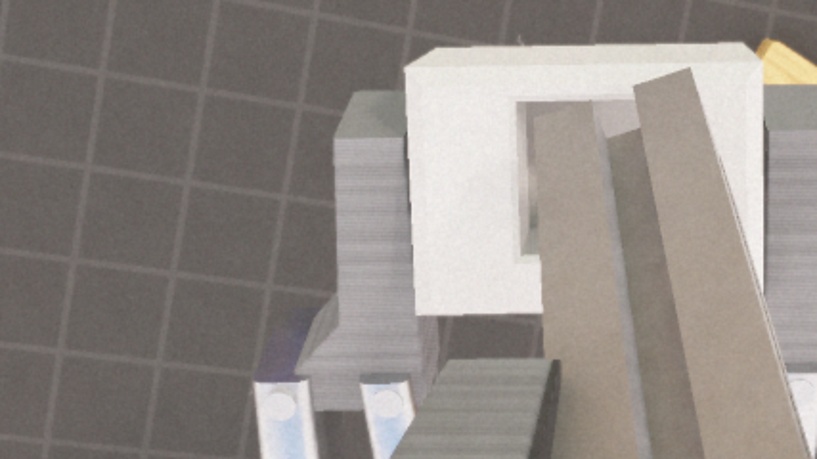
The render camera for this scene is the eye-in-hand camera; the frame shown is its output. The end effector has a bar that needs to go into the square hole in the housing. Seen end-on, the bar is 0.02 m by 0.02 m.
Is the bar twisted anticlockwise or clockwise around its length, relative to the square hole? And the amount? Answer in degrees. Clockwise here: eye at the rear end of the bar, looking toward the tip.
anticlockwise, 18°
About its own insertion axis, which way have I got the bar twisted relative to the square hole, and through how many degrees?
Counterclockwise, through 18 degrees.
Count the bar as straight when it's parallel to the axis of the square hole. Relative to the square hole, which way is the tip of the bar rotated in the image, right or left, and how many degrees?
Left, 4 degrees
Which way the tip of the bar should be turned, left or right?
It should be turned to the right.
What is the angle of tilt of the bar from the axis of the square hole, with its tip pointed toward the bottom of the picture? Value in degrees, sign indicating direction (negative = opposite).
-17
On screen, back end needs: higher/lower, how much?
Higher, 17°
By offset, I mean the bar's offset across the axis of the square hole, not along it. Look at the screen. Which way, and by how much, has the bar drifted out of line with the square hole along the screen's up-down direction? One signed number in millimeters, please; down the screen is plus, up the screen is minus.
-4 mm
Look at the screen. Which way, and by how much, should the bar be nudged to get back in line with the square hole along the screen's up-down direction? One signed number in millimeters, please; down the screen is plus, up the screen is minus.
+4 mm
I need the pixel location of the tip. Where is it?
(637, 162)
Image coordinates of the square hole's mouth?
(596, 178)
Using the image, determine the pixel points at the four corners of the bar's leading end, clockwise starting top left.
(533, 118), (690, 66), (736, 204), (587, 253)
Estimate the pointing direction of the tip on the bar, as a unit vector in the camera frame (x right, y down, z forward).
[-0.11, -0.44, 0.89]
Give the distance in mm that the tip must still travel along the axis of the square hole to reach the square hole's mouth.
Unclear from nearly end-on: probably 0 to 15 mm. A look from the side would help.
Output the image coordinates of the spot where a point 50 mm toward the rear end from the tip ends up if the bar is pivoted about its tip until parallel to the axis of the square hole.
(641, 244)
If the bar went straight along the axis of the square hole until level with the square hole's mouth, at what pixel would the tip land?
(637, 149)
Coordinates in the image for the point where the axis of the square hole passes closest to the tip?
(594, 193)
